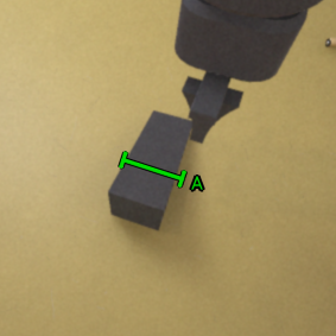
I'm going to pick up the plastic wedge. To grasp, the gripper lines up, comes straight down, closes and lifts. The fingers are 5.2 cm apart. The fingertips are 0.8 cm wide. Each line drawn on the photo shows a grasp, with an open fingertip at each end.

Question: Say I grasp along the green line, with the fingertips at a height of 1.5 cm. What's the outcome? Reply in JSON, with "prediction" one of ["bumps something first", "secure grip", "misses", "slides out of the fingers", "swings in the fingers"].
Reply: {"prediction": "secure grip"}
